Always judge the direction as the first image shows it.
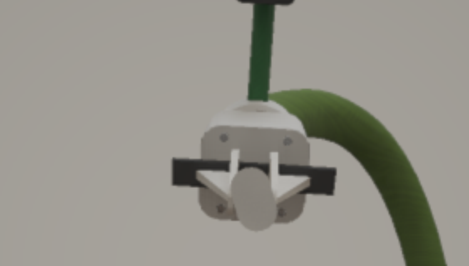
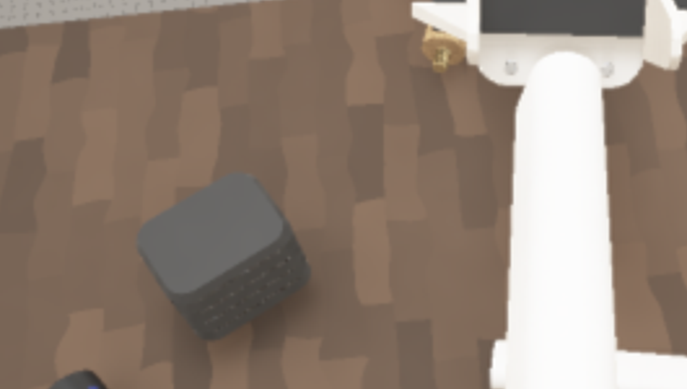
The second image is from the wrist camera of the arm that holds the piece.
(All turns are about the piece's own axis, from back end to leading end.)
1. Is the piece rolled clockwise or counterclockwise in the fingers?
Counterclockwise
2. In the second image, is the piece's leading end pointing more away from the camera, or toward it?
Away
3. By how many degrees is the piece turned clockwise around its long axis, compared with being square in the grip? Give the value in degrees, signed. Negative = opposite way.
-19
